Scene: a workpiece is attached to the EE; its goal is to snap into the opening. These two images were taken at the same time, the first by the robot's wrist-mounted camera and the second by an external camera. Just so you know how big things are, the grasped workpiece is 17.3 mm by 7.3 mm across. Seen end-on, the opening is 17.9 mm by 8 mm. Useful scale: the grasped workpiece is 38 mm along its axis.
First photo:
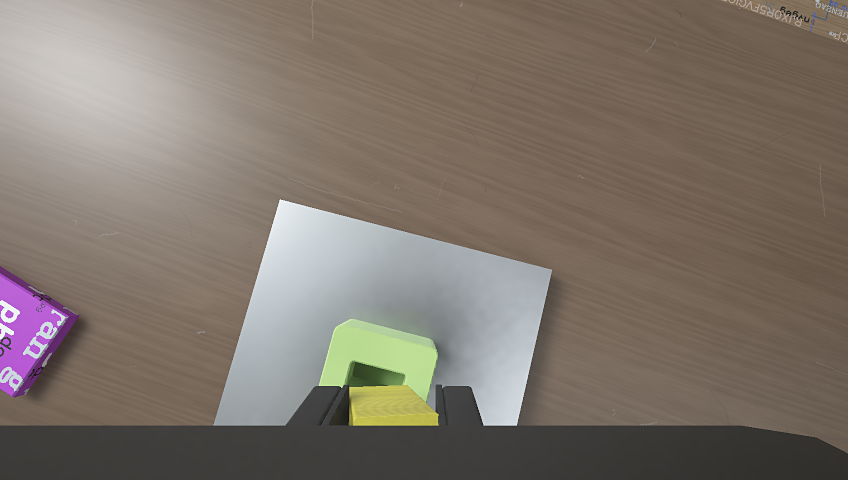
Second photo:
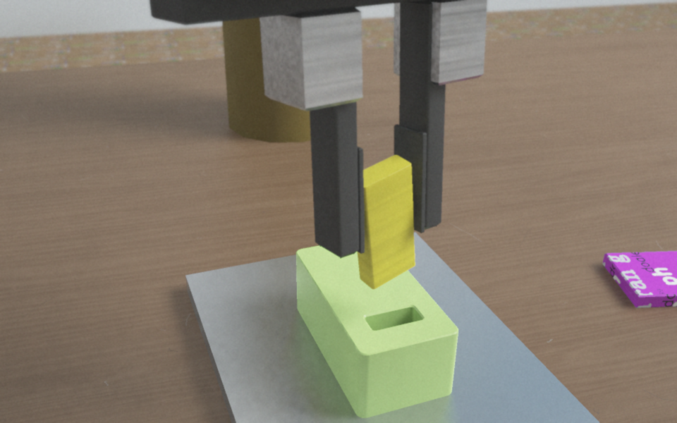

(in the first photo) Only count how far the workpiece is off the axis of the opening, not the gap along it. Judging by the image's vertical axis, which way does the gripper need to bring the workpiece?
Up
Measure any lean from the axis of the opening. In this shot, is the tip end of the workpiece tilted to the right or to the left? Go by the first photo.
It's tilted to the left.
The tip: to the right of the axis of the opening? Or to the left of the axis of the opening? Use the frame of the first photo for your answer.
right
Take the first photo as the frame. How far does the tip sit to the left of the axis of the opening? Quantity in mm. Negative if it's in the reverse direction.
-2
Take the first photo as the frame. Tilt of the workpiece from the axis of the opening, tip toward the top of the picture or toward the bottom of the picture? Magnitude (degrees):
3° down
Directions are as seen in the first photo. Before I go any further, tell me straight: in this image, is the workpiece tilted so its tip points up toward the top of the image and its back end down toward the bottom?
No
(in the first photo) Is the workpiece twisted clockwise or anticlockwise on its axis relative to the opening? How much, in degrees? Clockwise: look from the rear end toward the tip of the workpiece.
14° anticlockwise
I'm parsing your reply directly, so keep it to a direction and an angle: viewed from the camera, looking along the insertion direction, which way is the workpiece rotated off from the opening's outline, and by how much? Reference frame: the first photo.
counterclockwise 14°
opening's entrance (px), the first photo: [375, 380]
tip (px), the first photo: [378, 399]
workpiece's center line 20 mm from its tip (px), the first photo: [386, 415]
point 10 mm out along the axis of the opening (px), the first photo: [373, 387]
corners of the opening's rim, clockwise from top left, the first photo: [351, 361], [406, 375], [400, 400], [345, 386]
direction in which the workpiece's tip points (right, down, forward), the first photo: [-0.20, 0.16, 0.97]
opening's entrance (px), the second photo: [393, 317]
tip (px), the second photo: [387, 271]
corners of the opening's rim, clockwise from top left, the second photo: [363, 316], [413, 305], [423, 318], [373, 330]
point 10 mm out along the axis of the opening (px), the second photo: [395, 291]
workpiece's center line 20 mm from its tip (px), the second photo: [384, 221]
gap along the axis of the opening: 17 mm
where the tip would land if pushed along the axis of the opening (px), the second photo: [385, 316]
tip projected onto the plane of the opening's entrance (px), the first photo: [382, 386]
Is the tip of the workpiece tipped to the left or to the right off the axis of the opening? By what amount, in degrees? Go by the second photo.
5° right
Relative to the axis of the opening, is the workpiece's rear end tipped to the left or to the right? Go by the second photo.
left
